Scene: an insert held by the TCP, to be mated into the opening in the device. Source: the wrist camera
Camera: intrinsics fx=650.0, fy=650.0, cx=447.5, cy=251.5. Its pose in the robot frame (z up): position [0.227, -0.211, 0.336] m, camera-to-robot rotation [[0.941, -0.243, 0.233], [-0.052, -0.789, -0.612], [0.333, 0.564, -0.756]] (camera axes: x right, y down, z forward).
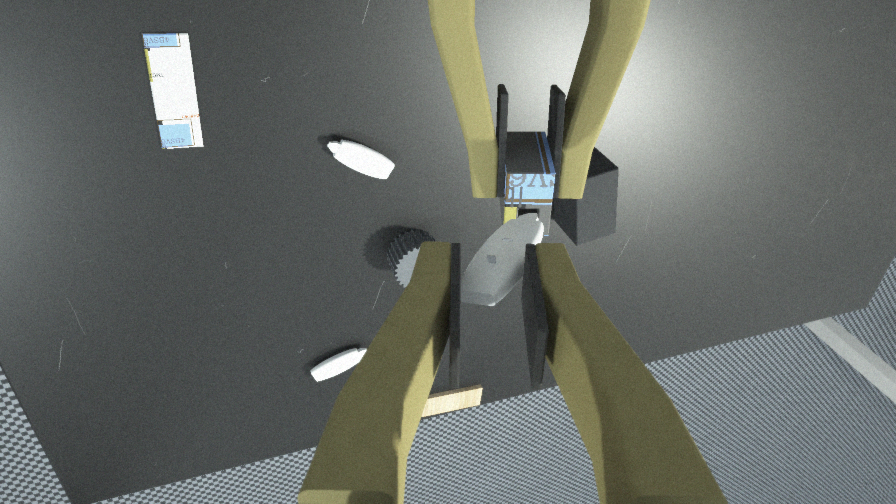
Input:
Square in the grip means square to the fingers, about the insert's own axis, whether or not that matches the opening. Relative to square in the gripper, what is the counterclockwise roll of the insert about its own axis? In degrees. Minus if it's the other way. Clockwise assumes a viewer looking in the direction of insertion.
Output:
14
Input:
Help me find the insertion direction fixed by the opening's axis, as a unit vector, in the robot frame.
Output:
[0.35, -0.04, -0.94]
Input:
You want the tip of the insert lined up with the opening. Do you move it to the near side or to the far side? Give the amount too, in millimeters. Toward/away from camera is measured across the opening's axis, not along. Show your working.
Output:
Tip at (533, 214), opening at (528, 214)
Gap along the axis ≈ 14.4 mm
Pushed straight in, it lands at (529, 190)
Its miss has a component of 23.0 px to the near side
Scale that way ≈ 2.64 px/mm
Offset = 23.0 / 2.64 = 8.7 mm
So: far side, 8.7 mm
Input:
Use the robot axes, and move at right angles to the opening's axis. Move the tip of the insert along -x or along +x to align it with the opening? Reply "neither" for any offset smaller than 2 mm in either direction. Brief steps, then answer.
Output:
Move right ≈ -1.6 mm, along [0.93, 0.16, 0.34]
Move to the far side ≈ 8.7 mm, along [0.13, -0.99, 0.09]
x: -1.6 × 0.93 + 8.7 × 0.13 = -0.4 mm
So: neither
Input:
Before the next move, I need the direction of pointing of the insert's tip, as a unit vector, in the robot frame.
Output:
[0.72, -0.02, -0.69]
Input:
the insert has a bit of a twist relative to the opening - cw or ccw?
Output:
ccw
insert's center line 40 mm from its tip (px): (478, 294)
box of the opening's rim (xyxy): [517, 208, 539, 219]
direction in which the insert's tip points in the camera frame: [0.45, -0.55, 0.70]
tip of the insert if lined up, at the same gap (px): (532, 239)
